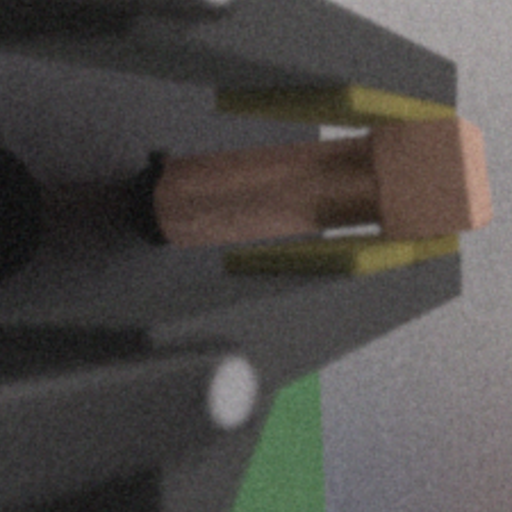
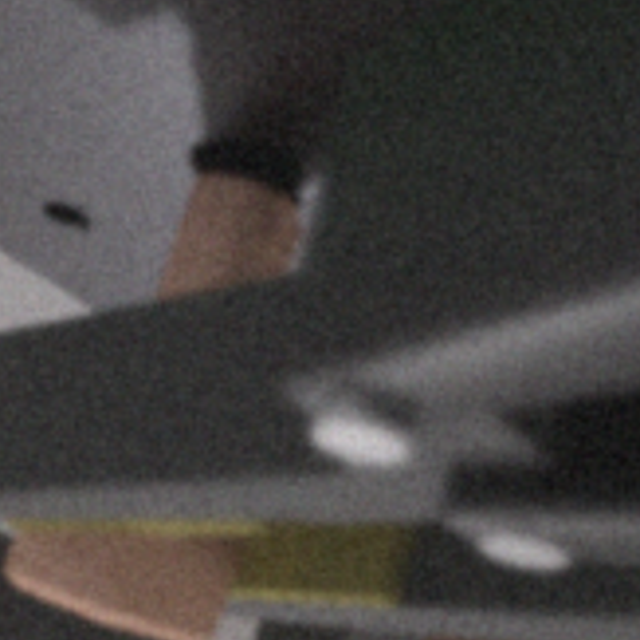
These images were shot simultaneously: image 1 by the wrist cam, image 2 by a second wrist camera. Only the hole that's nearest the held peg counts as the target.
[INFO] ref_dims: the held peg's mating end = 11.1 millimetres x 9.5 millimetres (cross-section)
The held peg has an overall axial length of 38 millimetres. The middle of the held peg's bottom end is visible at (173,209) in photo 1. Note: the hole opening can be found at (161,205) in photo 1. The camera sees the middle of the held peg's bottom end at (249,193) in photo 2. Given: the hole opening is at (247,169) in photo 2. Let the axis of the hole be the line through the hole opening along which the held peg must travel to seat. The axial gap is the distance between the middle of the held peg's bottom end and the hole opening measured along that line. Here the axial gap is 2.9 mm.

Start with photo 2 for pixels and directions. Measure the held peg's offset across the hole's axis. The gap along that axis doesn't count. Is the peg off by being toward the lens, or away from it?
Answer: Toward the lens, 1 mm.

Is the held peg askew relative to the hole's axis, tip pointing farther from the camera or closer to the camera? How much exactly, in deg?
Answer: Closer, 13 deg

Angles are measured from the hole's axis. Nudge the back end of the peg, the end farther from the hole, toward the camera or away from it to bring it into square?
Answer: Toward the camera

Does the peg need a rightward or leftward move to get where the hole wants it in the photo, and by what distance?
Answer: Leftward, 1 mm

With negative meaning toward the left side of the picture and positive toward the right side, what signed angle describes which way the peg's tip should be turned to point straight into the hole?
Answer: -4°
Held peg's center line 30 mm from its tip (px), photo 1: (416,181)
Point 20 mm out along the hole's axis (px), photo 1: (307,204)
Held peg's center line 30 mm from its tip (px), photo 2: (134,526)
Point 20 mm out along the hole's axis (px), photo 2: (189,380)
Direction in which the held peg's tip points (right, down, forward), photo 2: [0.33, -0.95, 0.00]
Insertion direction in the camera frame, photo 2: [0.27, -0.93, 0.23]
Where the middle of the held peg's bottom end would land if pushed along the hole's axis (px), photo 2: (256,163)
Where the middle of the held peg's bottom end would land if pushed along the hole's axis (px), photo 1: (152,209)
